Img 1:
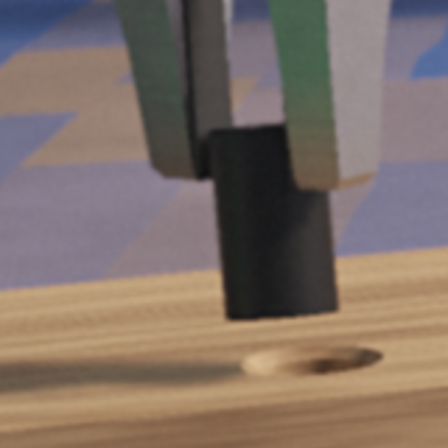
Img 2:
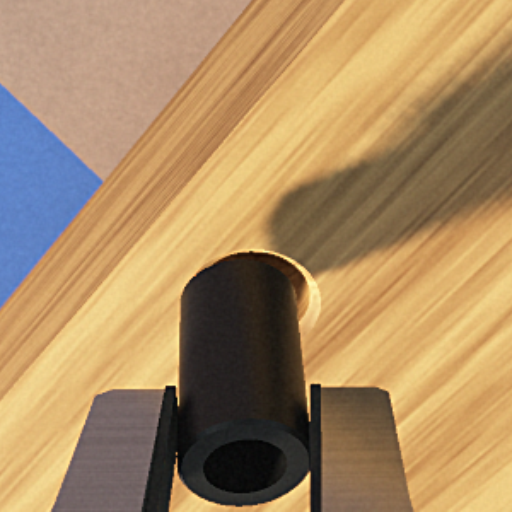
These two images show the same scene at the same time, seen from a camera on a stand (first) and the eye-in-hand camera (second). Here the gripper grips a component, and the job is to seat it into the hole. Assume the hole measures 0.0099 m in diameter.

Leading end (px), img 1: (282, 315)
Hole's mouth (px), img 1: (312, 360)
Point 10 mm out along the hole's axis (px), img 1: (303, 241)
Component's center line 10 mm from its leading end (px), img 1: (271, 192)
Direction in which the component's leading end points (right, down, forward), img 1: [0.09, 1.00, -0.03]
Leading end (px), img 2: (238, 302)
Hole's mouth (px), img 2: (253, 303)
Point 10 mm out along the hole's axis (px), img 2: (247, 388)
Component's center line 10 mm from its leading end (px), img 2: (242, 401)
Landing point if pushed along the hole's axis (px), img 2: (241, 265)
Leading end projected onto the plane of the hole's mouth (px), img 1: (286, 371)
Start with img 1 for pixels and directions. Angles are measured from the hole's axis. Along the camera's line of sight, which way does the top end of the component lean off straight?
Away from the camera
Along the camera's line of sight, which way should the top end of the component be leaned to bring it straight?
Toward the camera
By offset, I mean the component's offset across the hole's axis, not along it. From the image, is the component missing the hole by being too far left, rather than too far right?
Yes
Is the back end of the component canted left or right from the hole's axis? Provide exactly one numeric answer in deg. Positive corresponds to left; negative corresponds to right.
1
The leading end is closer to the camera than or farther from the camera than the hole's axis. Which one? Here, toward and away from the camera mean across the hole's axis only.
Closer
